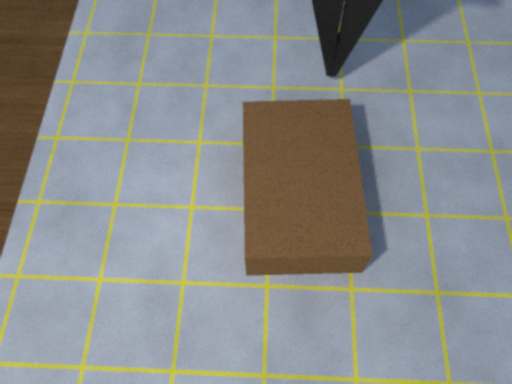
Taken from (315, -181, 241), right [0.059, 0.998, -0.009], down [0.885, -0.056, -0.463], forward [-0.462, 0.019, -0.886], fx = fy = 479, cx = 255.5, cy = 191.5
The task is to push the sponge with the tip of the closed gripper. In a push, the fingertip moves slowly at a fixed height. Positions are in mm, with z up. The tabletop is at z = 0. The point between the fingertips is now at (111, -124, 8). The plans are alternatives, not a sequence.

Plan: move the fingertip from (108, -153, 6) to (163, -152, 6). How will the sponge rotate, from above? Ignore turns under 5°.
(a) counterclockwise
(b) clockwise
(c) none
c

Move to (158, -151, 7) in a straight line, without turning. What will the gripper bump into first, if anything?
The sponge

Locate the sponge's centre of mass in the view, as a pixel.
(300, 183)

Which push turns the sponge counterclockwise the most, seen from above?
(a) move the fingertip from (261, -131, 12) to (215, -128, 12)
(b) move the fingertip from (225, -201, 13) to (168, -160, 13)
(a)

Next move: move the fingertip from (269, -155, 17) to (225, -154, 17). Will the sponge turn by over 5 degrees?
No

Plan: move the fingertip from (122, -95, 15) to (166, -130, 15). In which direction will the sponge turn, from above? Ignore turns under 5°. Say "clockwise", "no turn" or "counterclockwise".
counterclockwise

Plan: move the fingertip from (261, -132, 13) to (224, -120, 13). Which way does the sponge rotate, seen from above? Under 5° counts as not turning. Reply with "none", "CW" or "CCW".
CCW

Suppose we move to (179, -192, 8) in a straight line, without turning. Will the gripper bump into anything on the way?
Yes

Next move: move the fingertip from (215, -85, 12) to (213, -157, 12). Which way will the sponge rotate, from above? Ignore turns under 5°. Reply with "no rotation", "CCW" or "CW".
CW

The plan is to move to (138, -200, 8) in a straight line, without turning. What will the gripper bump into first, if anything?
Nothing

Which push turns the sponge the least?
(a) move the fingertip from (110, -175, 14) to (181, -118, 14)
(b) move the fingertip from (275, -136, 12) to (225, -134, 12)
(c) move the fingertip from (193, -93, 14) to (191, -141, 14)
(c)

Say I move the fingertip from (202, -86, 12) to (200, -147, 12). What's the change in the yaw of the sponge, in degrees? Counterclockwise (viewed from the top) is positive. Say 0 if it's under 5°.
-13

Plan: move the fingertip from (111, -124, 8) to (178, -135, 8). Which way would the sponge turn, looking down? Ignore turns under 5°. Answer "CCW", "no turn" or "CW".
CW

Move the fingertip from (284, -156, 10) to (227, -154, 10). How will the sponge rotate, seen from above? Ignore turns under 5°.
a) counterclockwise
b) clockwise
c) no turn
c
